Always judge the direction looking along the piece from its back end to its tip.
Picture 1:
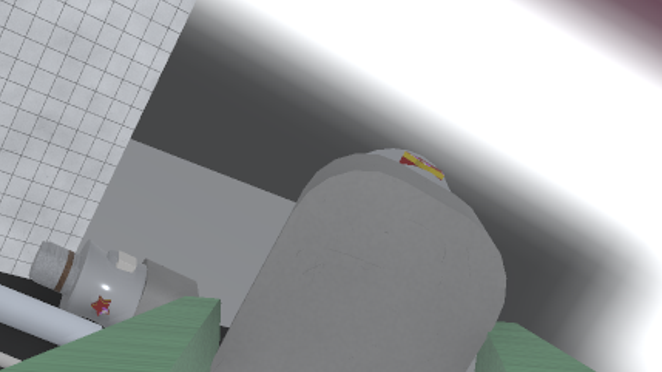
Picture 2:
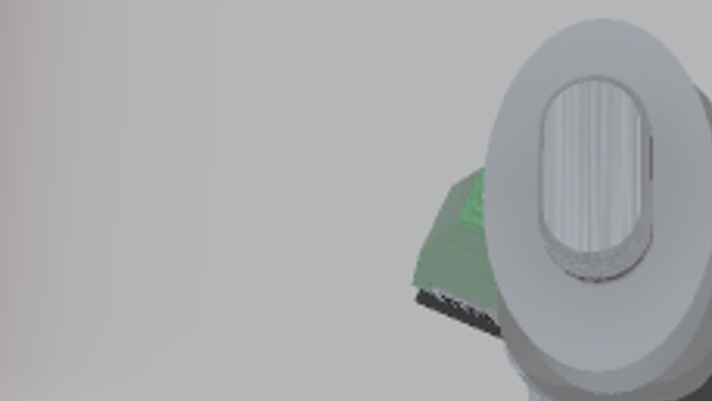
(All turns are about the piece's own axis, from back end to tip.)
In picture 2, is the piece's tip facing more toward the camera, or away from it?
Toward
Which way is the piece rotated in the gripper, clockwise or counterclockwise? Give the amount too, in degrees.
Clockwise, 25°
